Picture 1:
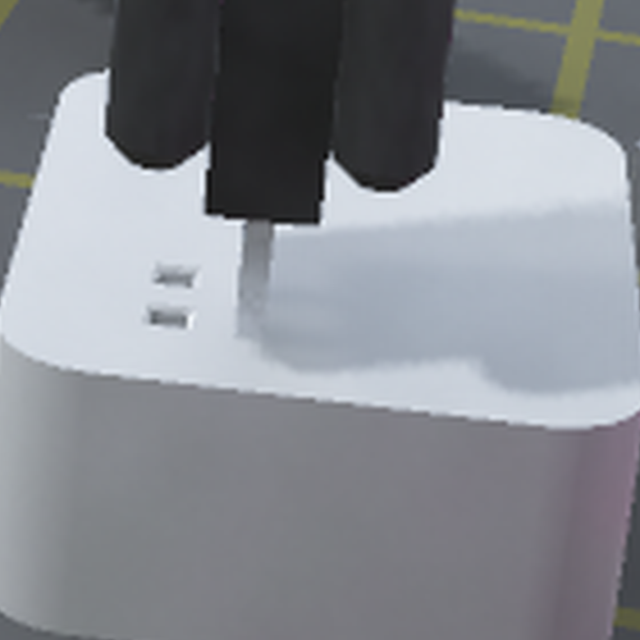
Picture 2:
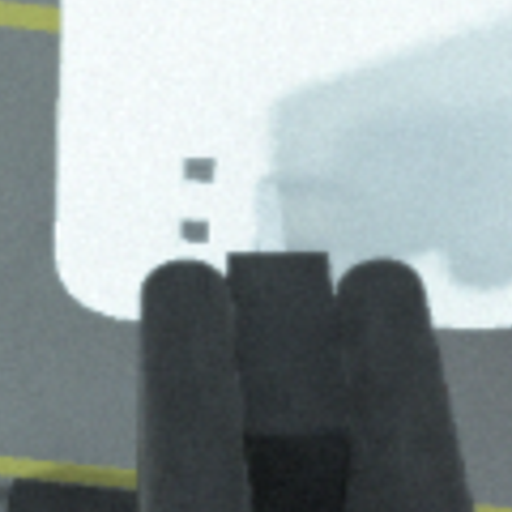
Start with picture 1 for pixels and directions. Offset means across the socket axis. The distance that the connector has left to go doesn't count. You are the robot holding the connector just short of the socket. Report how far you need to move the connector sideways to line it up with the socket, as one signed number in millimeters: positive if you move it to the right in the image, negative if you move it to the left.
-4.2 mm

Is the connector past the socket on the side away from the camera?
No

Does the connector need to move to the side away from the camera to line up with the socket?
Yes

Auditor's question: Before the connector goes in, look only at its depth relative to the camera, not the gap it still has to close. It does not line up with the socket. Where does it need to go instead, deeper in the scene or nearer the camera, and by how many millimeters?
Deeper in the scene, 1.1 mm

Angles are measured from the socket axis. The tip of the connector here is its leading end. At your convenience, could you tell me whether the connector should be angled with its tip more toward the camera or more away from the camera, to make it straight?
Toward

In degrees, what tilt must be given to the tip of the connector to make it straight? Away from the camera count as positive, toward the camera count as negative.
-3°
